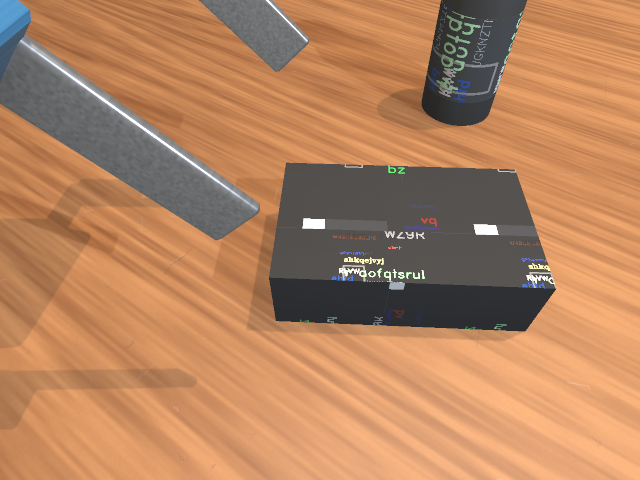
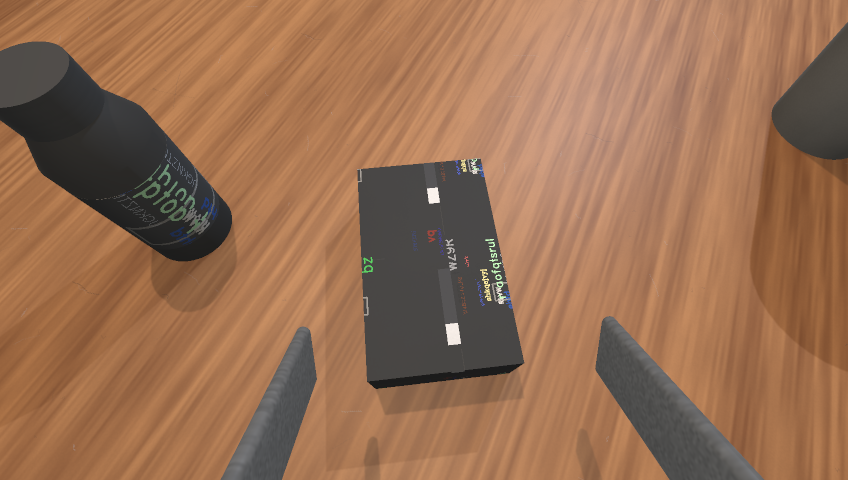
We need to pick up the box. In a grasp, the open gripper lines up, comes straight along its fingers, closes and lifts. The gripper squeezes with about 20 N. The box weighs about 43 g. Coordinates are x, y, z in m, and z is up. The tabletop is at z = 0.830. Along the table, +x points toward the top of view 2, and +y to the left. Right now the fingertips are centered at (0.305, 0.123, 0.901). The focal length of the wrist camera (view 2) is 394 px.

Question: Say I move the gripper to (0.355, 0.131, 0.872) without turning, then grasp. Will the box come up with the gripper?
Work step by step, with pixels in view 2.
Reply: Open fingertips: (327, 240) and (524, 234)
Their height above the table: 0.042 m
Way in: clear.
Between the pads: nothing. They close 0.007 m short of it.
Answer: No.

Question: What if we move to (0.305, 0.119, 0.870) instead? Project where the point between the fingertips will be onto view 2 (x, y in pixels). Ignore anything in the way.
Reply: (460, 365)

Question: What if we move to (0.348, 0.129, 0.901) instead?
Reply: (431, 217)

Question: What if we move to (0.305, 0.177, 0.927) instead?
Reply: (223, 326)

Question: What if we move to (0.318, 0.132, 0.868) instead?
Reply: (423, 329)

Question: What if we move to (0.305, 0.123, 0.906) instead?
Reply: (457, 345)

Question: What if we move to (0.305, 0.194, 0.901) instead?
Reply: (205, 348)

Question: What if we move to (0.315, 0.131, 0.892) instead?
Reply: (427, 323)

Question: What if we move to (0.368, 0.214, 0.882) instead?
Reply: (216, 195)
